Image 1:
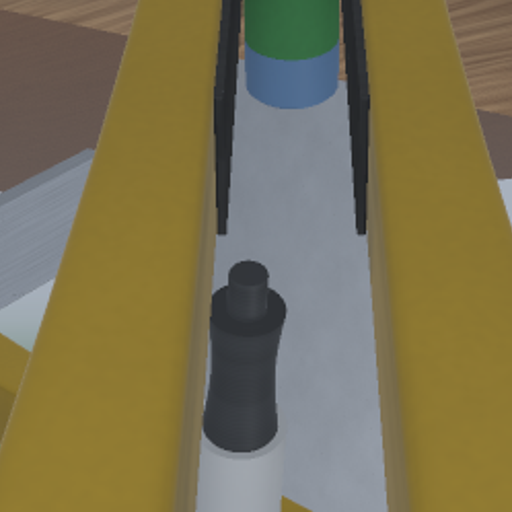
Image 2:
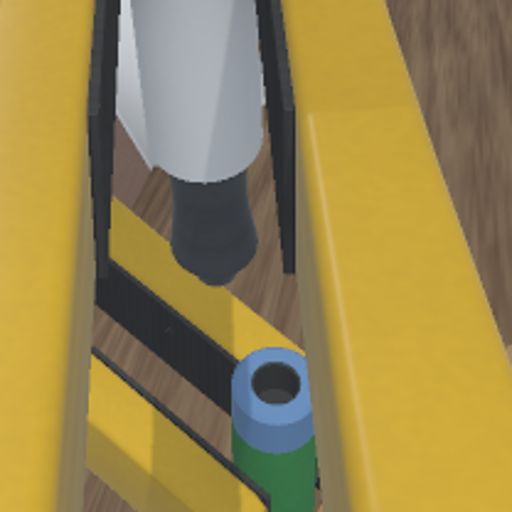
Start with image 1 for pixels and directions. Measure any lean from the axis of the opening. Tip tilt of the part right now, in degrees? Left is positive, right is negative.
-4°
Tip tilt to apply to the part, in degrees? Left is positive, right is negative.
+4°
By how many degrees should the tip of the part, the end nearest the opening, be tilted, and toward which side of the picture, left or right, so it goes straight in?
4° to the left
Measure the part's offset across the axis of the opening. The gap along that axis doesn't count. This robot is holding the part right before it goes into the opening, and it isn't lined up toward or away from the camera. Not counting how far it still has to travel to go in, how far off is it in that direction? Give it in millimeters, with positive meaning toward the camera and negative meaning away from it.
+3.8 mm
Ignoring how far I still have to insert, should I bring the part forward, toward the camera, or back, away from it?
I should bring it back.
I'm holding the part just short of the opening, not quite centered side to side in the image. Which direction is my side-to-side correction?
Rightward.
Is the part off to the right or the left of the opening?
It's off to the left.
